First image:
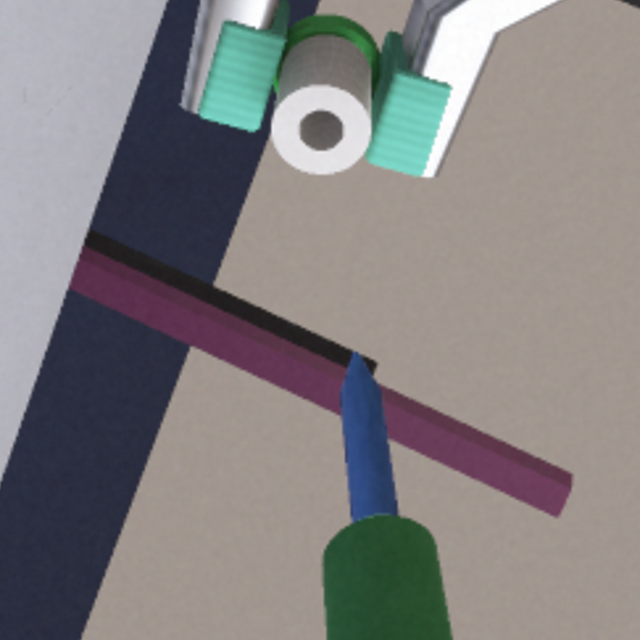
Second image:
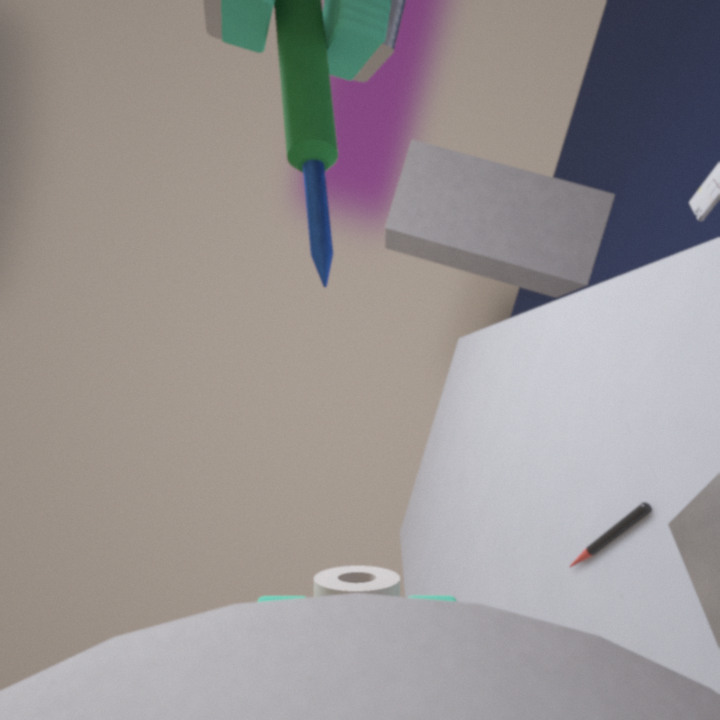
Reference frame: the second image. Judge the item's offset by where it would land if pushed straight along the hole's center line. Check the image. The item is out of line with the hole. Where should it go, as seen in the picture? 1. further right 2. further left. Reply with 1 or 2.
1
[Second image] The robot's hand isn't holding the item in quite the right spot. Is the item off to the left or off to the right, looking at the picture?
It's off to the left.
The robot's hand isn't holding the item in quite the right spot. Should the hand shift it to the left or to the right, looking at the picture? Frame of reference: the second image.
It should shift it to the right.
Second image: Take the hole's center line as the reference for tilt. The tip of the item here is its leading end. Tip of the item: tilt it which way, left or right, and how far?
6° to the left
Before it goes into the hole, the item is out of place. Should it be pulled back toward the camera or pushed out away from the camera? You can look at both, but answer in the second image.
Pushed out
